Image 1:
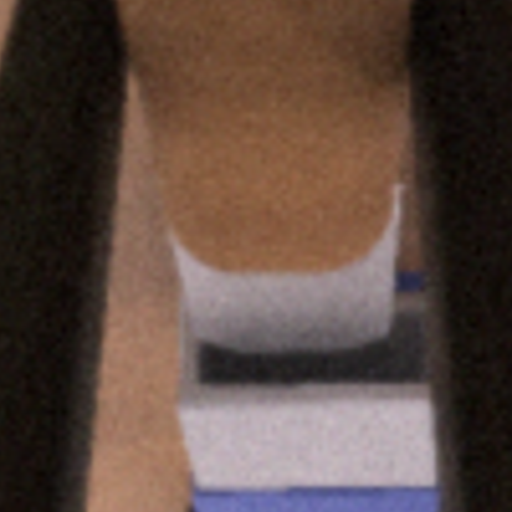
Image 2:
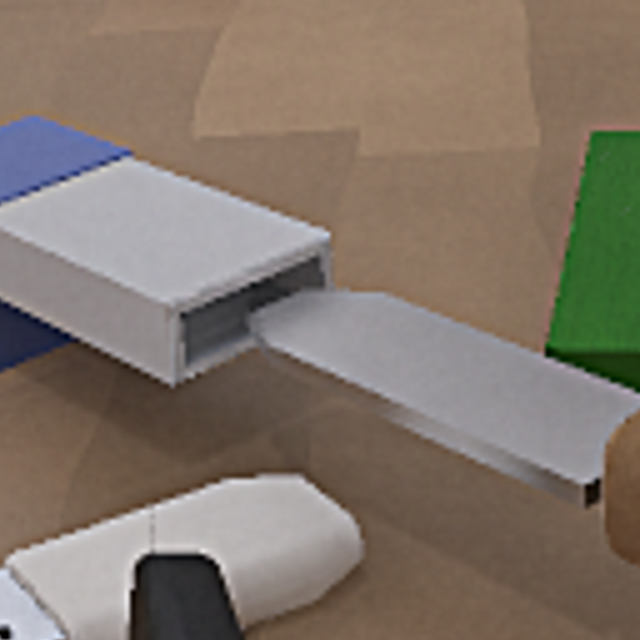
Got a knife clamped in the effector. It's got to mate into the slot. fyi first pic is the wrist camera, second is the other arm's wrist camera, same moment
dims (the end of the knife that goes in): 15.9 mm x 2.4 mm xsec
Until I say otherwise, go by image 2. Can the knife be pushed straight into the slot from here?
No. Shift the knife 1.3 mm closer to the camera. Then slide it straight in.
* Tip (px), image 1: x=293, y=344
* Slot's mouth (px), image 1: x=313, y=347
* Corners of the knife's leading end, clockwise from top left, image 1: x=243, y=338, x=343, y=336, x=343, y=351, x=243, y=352
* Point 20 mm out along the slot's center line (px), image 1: x=312, y=285
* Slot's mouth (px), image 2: x=255, y=309
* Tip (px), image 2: x=276, y=306
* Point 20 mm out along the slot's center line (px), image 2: x=387, y=366
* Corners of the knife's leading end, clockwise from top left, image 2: x=245, y=315, x=305, y=288, x=306, y=298, x=246, y=325
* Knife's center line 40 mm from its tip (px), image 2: x=567, y=430
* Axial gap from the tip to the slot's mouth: 1.5 mm
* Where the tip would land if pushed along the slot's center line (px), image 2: x=267, y=303
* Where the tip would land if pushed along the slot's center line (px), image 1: x=293, y=348
